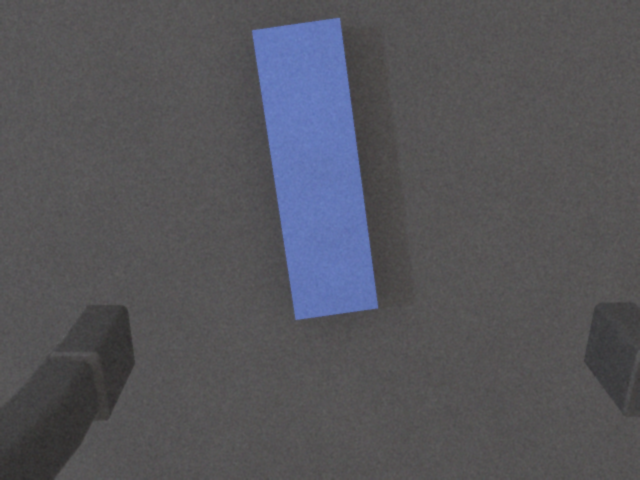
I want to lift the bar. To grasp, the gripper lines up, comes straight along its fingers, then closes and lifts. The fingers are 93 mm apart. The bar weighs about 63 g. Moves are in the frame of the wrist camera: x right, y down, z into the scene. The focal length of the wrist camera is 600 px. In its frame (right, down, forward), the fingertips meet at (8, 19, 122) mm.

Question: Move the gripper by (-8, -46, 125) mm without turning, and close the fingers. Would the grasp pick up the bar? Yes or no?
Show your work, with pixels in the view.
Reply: Open fingertips: (208, 175) and (433, 174)
Their height above the table: 21 mm
Way in: clear.
Between the pads: nothing. They close 4 mm short of it.
Answer: No
